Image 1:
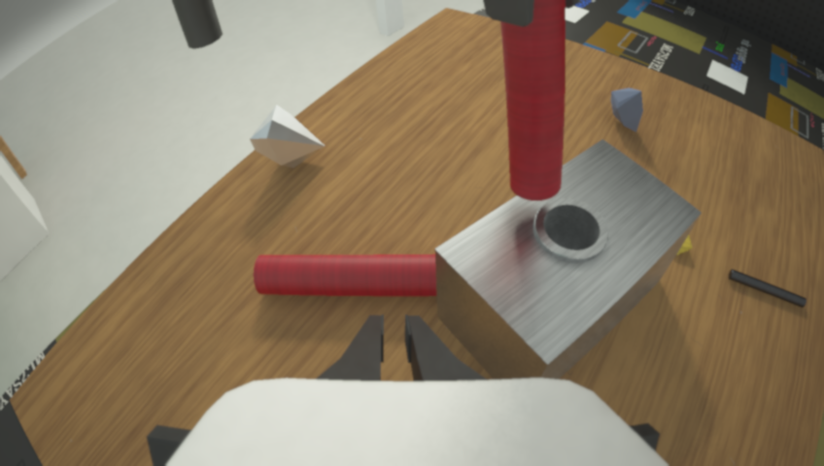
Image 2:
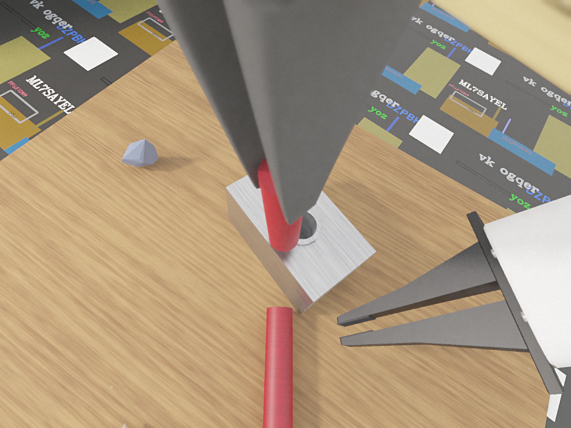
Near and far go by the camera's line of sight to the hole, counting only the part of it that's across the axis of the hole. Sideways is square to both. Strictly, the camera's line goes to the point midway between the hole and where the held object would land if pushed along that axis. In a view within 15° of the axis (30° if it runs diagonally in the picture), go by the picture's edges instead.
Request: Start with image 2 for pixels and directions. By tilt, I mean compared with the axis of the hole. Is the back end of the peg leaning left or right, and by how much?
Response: Left, 5°
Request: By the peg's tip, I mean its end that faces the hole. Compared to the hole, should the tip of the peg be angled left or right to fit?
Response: Left.
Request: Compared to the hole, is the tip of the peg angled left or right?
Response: Right.
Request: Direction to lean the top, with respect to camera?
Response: Away from the camera.
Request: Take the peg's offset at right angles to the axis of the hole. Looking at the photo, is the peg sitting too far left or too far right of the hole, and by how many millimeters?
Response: Too far left, 9 mm
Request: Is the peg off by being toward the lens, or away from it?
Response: Toward the lens, 19 mm.
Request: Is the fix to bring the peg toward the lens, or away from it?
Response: Away from the lens, 19 mm.
